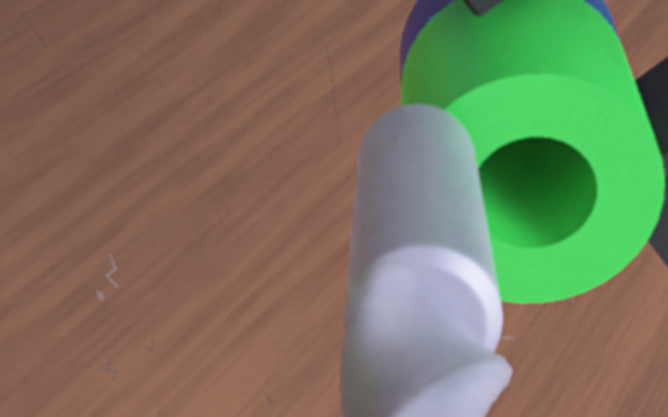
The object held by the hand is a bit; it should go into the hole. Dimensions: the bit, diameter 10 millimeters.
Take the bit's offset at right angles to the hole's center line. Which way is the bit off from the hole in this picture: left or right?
left
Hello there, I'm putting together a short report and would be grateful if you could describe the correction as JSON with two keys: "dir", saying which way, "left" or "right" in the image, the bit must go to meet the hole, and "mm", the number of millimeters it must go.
{"dir": "right", "mm": 9.8}
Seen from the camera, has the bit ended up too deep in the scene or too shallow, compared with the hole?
Too shallow
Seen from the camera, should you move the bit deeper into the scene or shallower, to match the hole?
Deeper
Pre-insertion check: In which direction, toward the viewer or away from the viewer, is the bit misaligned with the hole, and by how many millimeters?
Toward the viewer, 6.2 mm
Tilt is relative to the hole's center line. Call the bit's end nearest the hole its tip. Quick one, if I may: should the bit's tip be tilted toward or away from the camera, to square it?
Toward
